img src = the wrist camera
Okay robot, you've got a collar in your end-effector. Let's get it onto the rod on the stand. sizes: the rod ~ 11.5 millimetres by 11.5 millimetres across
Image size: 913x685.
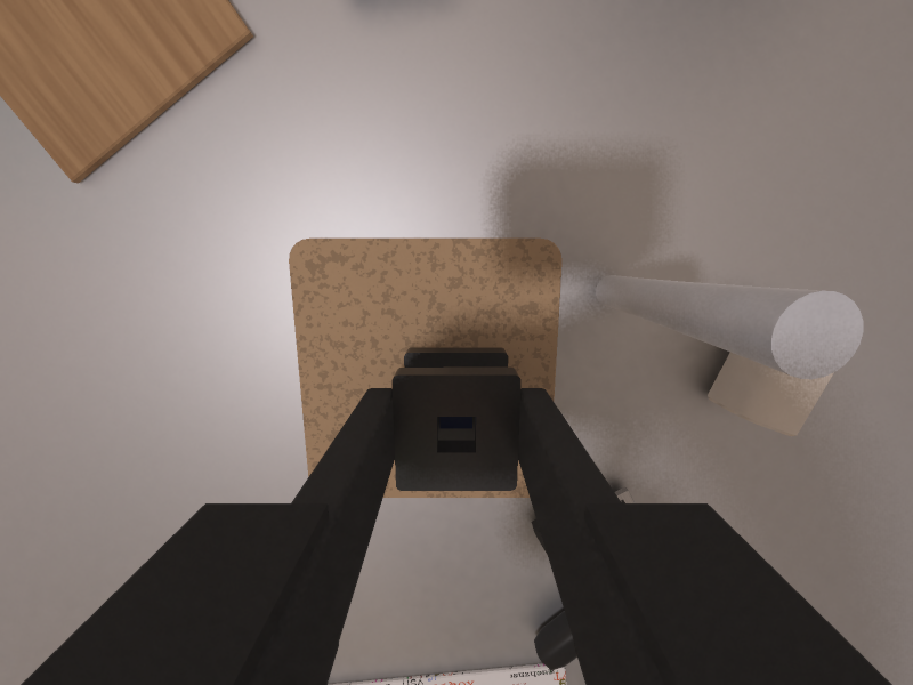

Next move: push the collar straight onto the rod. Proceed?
Yes. It's lined up and straight, so guide it straight on.
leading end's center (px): [456, 423]
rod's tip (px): [456, 413]
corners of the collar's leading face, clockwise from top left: [396, 367], [516, 366], [512, 475], [399, 476]
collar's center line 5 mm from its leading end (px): [456, 429]
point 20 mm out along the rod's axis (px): [456, 439]
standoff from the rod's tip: 8.3 mm
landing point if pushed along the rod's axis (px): [456, 413]
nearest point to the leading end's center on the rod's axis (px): [456, 423]
